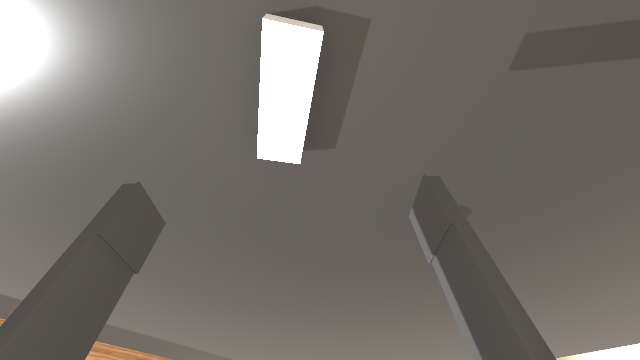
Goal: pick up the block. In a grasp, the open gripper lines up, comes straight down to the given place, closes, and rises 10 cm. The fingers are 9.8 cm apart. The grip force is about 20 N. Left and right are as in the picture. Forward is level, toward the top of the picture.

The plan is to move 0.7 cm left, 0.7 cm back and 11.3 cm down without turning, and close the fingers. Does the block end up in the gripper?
Yes.
